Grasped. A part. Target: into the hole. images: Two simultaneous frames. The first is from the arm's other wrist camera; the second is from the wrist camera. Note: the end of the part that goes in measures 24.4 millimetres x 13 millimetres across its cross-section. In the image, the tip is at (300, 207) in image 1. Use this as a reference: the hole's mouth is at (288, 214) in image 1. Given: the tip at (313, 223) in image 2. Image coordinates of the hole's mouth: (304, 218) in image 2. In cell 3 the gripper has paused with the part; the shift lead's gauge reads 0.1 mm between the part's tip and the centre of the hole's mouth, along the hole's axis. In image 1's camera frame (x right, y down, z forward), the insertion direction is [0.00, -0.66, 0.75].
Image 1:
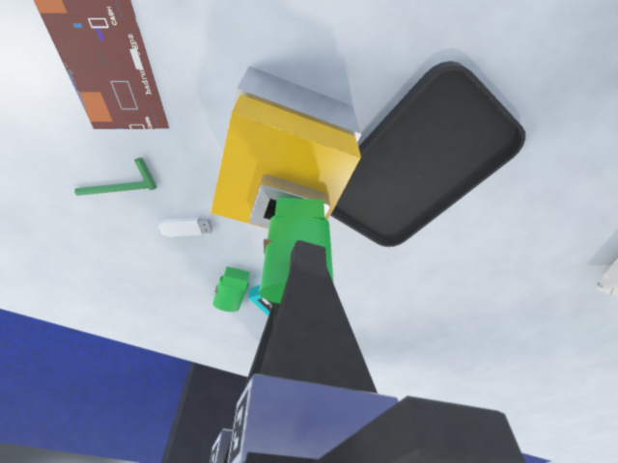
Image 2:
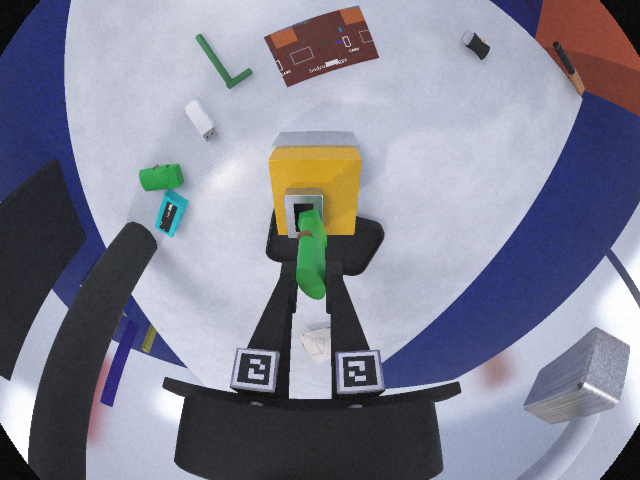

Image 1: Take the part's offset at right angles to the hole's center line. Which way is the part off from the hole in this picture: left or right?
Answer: right
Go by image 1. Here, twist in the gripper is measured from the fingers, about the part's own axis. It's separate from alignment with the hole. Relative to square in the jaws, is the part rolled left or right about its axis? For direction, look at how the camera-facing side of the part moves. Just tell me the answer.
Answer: left
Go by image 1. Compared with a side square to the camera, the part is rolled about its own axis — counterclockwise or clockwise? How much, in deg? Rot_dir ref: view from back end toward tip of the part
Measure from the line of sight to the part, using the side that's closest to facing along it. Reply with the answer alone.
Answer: 0°
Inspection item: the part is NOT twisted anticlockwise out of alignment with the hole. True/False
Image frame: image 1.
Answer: False
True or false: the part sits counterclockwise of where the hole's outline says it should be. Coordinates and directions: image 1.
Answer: True.
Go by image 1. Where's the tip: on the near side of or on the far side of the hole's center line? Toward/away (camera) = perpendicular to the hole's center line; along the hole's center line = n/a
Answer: near side
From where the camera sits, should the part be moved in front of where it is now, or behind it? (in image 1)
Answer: behind
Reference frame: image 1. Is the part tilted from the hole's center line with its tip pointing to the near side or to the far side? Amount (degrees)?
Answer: 0°
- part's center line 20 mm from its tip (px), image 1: (299, 232)
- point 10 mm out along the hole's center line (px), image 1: (288, 226)
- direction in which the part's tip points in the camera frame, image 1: [0.00, -0.66, 0.75]
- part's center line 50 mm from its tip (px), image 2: (311, 274)
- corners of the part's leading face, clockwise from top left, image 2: (300, 212), (316, 208), (326, 232), (310, 236)
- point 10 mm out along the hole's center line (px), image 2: (303, 226)
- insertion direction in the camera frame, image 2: [0.00, -0.66, 0.75]
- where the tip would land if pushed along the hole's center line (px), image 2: (313, 222)
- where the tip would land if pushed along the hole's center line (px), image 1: (300, 207)
